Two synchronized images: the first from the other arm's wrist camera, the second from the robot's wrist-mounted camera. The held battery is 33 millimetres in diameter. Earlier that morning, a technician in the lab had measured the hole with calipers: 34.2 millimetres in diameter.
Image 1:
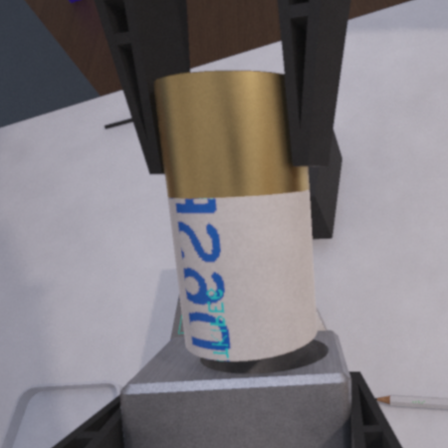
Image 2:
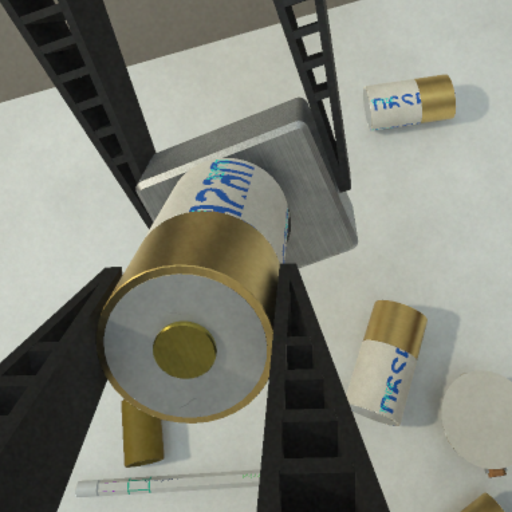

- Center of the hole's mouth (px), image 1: (265, 352)
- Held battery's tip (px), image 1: (252, 335)
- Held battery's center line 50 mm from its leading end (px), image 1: (234, 133)
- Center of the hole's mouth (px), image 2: (231, 223)
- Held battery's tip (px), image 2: (228, 214)
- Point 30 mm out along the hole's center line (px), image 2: (218, 285)
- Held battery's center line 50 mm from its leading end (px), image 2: (196, 315)
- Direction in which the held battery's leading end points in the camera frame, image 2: [0.01, -0.25, 0.97]
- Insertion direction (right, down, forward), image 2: [-0.01, -0.35, 0.94]
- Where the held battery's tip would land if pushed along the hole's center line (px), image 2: (231, 204)
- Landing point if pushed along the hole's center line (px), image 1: (254, 359)
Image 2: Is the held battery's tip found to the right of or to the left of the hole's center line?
Left
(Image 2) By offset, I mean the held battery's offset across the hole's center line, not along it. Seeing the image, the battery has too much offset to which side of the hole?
The left
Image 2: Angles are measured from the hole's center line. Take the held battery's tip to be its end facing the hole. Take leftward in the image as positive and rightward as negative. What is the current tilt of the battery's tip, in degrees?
-2°
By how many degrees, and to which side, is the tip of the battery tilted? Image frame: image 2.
2° to the right
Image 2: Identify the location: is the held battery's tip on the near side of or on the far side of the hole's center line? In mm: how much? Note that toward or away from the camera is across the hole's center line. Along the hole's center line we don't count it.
Near side, 6.2 mm
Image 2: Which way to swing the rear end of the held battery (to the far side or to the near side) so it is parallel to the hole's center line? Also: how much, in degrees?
Far side, 5 degrees
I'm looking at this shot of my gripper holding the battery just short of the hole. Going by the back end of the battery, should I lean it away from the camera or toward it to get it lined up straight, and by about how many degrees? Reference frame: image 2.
Away from the camera, 5°
